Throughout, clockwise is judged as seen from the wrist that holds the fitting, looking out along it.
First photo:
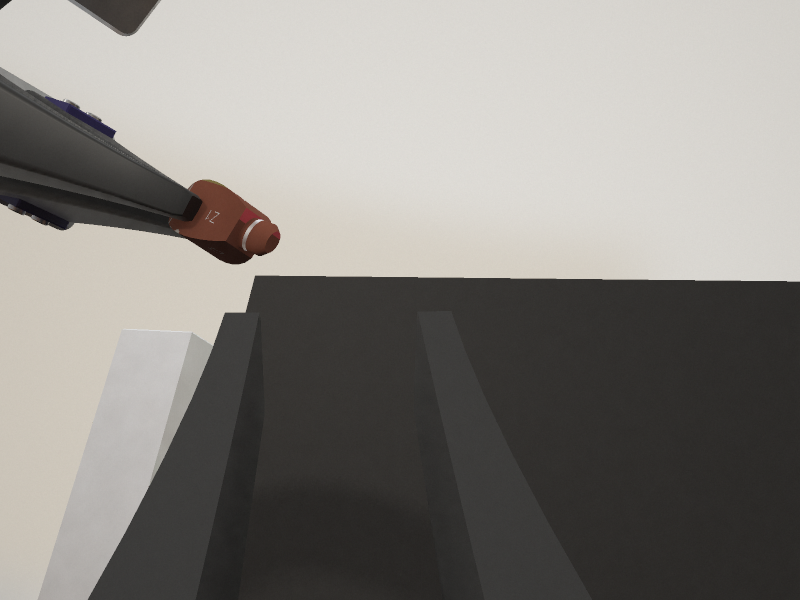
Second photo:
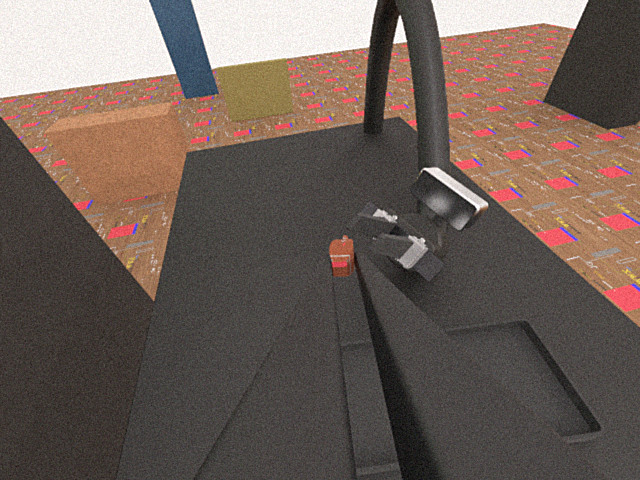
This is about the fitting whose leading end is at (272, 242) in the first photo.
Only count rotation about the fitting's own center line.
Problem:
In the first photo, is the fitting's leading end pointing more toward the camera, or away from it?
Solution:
toward

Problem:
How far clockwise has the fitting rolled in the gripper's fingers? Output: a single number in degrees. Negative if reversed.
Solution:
-6
